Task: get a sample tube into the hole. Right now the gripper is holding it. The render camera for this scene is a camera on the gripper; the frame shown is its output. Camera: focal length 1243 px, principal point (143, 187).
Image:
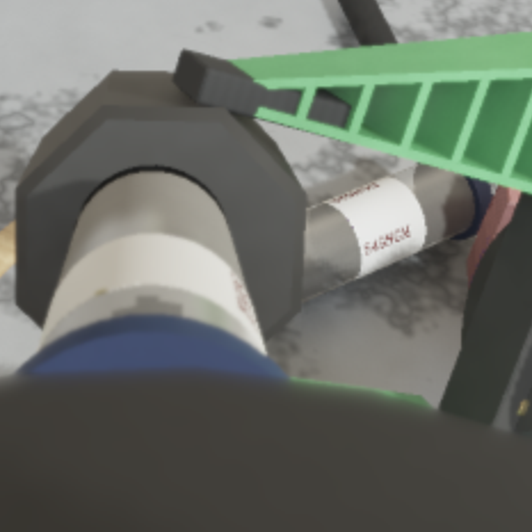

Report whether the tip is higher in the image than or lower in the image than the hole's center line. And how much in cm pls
higher, 0.22 cm
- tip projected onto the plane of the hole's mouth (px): (151, 231)
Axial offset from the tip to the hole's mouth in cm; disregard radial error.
Can't tell exactly from nearly end-on: about 0.40 to 2.90 cm. A look from the side would settle it.
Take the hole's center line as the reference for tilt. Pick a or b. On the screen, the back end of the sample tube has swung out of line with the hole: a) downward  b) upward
b
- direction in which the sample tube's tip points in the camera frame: [0.01, -0.16, 0.99]
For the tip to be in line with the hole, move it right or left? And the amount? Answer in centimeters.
left, 0.01 cm
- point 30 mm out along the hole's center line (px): (151, 286)
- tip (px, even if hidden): (151, 248)
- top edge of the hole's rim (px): (151, 164)
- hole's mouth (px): (151, 242)
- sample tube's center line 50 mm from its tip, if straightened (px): (152, 337)
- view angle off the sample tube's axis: 12 degrees
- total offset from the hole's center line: 0.22 cm
